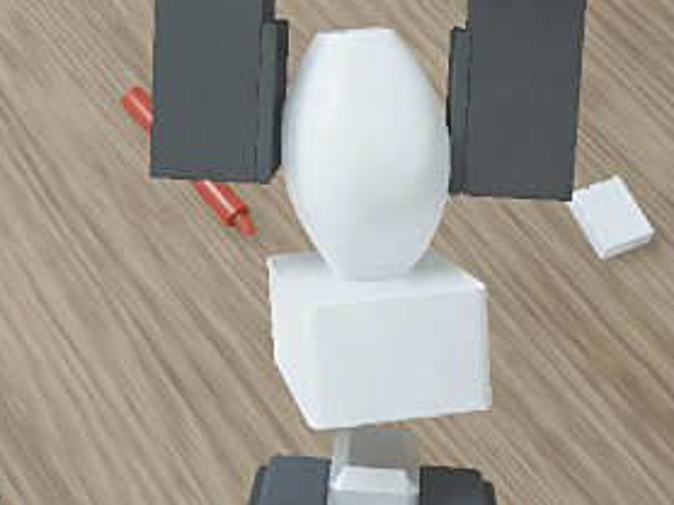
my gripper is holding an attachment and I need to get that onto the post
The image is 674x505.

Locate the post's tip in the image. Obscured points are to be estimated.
[376, 446]
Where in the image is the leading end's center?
[375, 382]
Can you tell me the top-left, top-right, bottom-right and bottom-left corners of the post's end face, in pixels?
[349, 423], [404, 427], [405, 471], [344, 467]
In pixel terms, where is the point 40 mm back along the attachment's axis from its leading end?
[356, 57]
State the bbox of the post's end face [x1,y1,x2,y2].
[344, 423, 405, 471]
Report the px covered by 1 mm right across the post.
8.4
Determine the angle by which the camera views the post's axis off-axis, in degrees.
69°
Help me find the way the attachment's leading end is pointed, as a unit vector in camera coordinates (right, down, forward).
[0.06, 0.99, 0.12]
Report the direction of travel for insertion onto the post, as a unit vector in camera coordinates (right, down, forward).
[-0.04, 0.99, 0.12]
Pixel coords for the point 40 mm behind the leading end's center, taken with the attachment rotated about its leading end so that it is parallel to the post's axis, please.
[392, 56]
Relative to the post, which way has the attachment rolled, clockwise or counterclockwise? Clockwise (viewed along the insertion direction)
Counterclockwise
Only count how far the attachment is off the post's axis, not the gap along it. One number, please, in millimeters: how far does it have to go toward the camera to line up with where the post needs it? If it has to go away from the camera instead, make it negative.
+4.7 mm
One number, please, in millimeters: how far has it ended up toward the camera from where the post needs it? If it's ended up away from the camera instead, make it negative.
-4.7 mm
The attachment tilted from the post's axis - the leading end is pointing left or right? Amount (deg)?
Right, 6°
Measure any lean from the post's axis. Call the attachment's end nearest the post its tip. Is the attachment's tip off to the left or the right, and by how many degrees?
The right, 6°
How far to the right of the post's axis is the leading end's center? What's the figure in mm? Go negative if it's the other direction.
-0.5
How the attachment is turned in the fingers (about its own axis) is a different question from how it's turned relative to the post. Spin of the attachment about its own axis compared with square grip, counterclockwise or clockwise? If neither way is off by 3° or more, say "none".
Counterclockwise
